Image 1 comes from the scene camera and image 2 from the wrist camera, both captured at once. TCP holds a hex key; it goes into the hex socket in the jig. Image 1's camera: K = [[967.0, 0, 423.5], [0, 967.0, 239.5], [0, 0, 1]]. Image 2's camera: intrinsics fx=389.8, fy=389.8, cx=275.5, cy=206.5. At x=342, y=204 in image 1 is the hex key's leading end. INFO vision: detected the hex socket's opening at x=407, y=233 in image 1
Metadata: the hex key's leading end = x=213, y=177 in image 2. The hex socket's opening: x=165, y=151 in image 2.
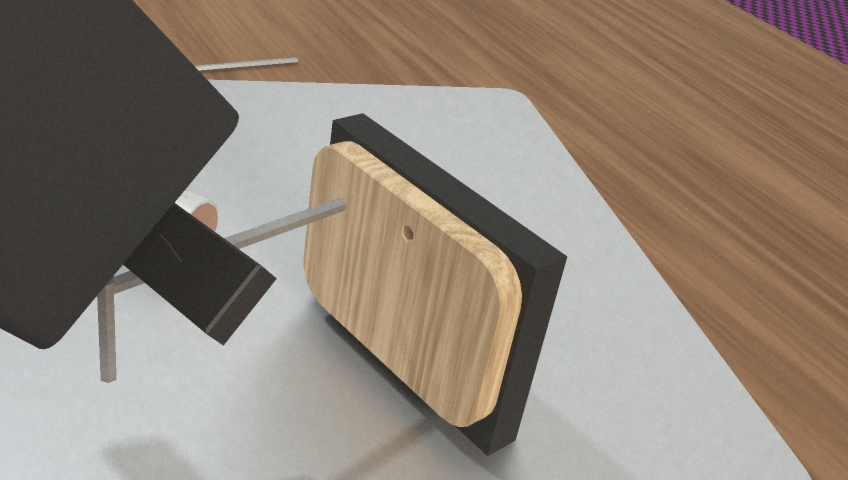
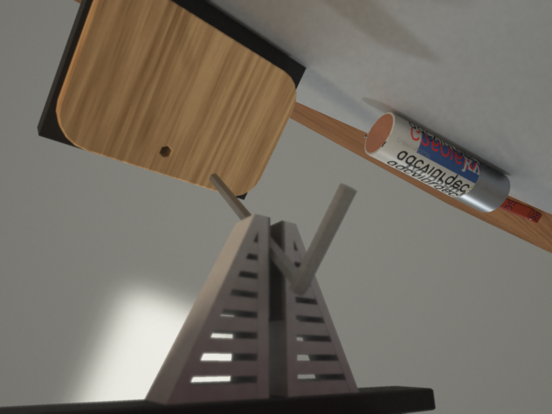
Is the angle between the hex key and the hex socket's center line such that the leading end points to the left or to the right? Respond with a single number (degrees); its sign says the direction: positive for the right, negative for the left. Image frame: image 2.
6.2
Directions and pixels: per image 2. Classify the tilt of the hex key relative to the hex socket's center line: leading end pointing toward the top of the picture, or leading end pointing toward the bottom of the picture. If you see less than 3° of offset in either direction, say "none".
none
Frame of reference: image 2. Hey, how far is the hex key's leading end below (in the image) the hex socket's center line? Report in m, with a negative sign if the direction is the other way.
0.0103
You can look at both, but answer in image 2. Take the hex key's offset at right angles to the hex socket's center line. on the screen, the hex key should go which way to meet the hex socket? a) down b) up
b
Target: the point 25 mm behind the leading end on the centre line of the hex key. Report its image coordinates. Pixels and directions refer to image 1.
x=268, y=230
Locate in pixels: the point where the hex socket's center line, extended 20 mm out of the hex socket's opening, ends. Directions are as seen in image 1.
x=346, y=254
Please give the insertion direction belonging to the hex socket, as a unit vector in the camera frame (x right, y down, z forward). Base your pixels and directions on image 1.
[0.75, -0.26, 0.60]
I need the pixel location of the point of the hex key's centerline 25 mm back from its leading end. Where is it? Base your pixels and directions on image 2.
x=235, y=204
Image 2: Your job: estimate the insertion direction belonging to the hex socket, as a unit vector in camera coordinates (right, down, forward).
[-0.51, -0.40, 0.76]
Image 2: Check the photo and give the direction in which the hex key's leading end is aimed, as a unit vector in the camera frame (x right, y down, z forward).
[-0.41, -0.40, 0.82]
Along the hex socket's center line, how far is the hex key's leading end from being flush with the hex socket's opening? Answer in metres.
0.0088 m
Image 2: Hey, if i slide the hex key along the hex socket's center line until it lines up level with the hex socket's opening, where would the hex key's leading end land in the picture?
x=205, y=170
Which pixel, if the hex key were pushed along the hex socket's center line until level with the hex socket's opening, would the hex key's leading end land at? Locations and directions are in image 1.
x=368, y=196
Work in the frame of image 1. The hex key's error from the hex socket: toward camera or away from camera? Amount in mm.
Away from camera, 12.2 mm.
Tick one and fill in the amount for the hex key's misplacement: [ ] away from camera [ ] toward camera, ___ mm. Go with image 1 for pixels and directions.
Away from camera, 12.2 mm
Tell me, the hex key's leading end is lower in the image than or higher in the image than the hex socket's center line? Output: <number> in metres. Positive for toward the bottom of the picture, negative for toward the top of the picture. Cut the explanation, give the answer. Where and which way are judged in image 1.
-0.0127
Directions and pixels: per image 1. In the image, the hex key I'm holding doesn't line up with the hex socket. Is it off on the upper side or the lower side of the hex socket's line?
upper
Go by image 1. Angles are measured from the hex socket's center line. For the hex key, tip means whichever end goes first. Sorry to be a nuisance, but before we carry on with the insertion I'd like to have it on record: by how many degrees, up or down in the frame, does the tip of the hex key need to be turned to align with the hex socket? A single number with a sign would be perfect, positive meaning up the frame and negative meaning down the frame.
-2.5°
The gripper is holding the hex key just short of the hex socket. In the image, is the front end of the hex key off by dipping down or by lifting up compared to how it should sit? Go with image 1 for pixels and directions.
up
